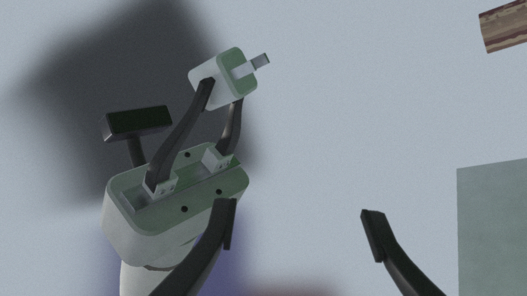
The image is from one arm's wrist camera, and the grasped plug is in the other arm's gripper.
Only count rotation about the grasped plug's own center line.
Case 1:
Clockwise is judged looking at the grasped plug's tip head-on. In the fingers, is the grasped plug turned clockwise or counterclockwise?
Counterclockwise
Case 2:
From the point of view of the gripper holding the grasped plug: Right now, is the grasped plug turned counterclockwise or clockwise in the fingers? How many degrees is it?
12.3° clockwise
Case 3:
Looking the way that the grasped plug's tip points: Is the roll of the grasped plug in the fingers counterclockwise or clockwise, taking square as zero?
Clockwise
